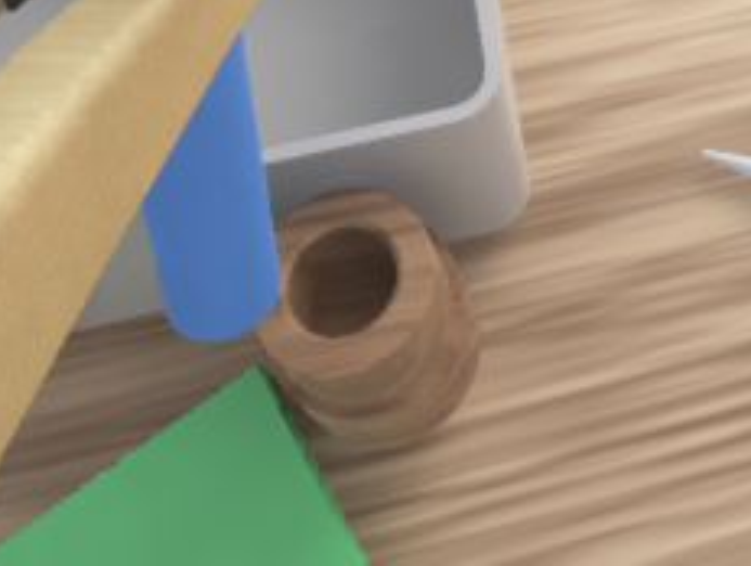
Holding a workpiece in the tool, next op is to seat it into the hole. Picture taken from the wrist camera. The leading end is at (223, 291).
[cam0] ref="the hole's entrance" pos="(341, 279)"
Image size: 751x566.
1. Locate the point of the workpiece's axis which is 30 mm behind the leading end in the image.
(197, 157)
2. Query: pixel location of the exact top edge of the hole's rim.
(350, 224)
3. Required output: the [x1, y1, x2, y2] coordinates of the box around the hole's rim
[286, 224, 395, 336]
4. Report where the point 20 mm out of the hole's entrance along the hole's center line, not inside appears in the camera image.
(312, 239)
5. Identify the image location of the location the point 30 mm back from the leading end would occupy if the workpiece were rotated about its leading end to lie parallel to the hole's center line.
(160, 228)
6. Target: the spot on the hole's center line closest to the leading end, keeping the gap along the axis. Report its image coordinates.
(335, 271)
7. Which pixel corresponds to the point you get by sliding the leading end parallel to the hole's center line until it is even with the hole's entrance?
(231, 298)
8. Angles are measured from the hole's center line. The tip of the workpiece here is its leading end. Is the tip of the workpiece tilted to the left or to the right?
The tip is tilted to the left.
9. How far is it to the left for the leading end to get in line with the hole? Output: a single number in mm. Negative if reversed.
-16
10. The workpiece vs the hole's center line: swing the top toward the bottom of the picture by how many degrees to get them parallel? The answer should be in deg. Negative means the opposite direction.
20
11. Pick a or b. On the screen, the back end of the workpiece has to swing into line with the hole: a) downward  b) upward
a
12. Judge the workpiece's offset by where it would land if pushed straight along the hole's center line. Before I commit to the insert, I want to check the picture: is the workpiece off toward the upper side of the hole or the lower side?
It's off toward the lower side in the picture.
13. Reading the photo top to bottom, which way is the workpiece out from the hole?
Toward the bottom
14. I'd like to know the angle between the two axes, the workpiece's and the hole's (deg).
21°
